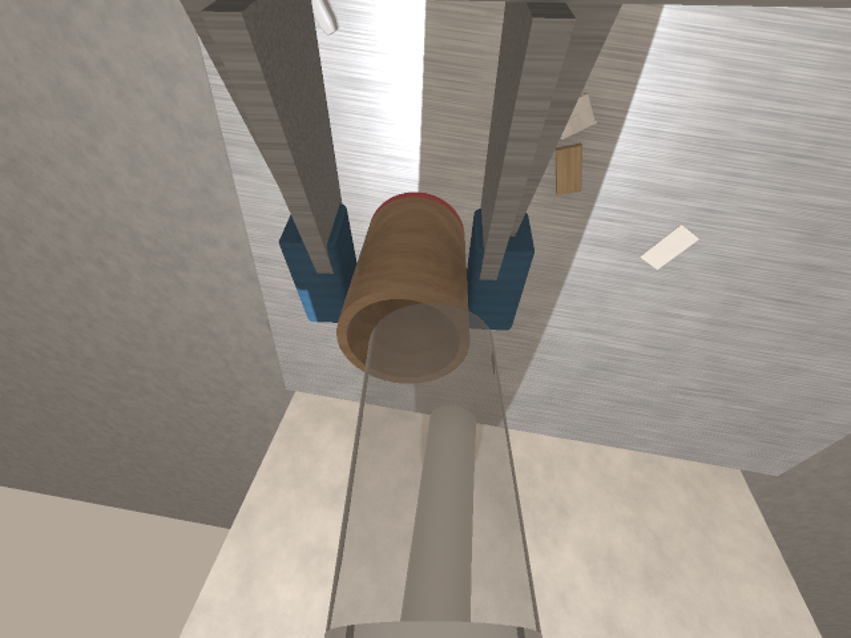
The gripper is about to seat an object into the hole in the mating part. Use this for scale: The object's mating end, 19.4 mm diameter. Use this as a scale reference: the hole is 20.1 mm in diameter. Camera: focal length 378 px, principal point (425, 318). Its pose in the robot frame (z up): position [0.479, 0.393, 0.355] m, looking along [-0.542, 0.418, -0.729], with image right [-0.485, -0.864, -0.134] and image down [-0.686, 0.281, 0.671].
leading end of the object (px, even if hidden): (431, 343)
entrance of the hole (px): (403, 342)
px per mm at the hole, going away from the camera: 3.9
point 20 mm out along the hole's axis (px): (389, 446)
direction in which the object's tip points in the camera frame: [0.01, -0.70, 0.71]
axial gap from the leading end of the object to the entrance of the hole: 5.1 mm
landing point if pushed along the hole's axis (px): (432, 321)
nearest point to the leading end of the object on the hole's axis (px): (400, 364)
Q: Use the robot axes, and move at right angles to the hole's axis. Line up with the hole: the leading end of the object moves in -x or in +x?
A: -x
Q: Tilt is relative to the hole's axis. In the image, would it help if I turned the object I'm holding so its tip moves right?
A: Yes
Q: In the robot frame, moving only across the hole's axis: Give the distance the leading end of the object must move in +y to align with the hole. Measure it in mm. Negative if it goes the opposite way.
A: +7.1
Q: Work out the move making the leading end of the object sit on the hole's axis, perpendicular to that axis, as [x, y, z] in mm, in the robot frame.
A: [-2.0, 7.1, 0.4]
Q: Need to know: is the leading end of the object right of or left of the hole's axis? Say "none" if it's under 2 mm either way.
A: right
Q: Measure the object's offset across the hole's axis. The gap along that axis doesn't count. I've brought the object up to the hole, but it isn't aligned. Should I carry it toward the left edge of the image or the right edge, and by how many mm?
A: The left edge, 4.7 mm
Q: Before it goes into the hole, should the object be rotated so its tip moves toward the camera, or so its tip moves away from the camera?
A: It should be rotated so its tip moves away from the camera.
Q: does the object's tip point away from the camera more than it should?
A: no
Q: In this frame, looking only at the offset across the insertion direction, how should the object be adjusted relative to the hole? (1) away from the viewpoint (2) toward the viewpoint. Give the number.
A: 1
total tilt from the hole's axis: 3 degrees
